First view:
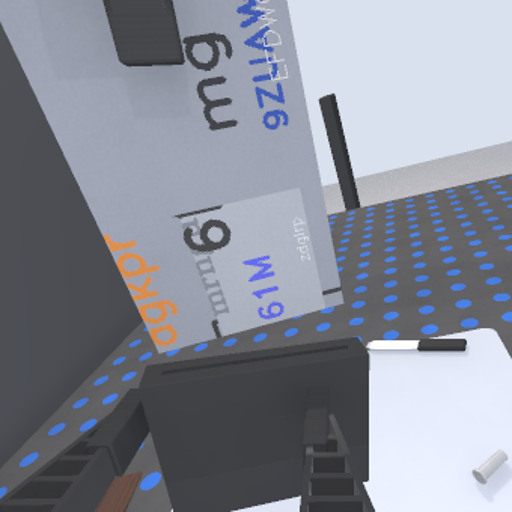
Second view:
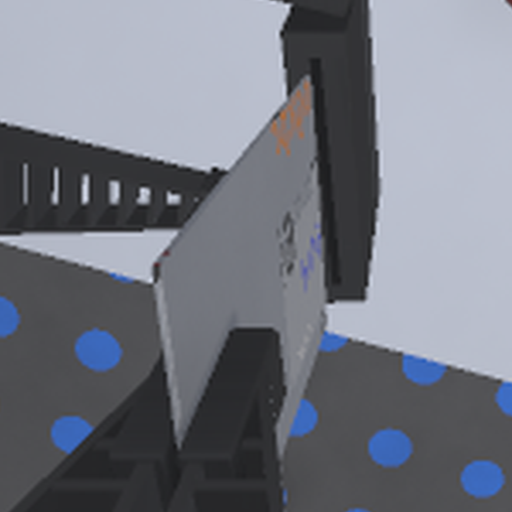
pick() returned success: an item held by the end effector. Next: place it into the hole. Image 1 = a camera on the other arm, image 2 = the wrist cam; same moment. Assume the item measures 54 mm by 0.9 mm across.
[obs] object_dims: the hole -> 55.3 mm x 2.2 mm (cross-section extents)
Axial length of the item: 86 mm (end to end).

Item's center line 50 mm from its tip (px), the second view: (258, 326)
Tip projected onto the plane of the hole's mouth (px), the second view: (323, 179)
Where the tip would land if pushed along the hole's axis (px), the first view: (258, 360)
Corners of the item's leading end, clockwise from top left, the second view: (306, 81), (311, 81), (327, 317), (322, 317)
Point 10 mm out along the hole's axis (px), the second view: (320, 203)
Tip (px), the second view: (317, 205)
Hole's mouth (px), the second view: (326, 179)
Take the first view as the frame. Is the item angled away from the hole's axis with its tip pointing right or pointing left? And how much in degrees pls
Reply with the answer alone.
Right, 9°
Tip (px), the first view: (254, 327)
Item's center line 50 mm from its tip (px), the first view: (194, 139)
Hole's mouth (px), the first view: (259, 359)
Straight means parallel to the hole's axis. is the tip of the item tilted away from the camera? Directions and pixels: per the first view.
yes
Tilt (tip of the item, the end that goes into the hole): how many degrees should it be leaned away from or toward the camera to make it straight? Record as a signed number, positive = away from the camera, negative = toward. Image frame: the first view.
-3°
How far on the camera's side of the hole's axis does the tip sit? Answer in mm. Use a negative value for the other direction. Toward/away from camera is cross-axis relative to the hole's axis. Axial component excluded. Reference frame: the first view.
0.6
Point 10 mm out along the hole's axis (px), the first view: (255, 329)
